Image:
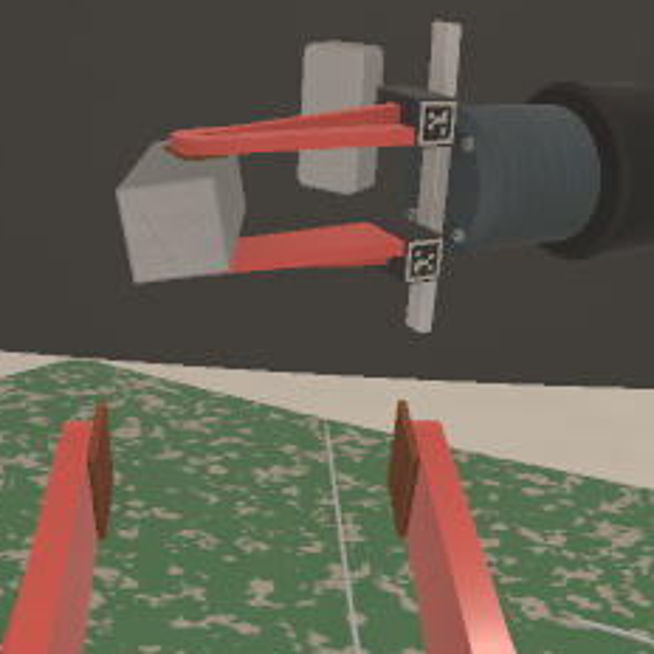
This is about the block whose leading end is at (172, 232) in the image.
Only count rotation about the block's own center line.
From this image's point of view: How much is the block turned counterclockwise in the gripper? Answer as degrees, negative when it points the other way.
11
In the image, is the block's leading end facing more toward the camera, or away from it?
Toward
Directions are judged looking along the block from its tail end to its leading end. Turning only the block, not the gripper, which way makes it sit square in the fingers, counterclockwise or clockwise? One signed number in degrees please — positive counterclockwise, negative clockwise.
11
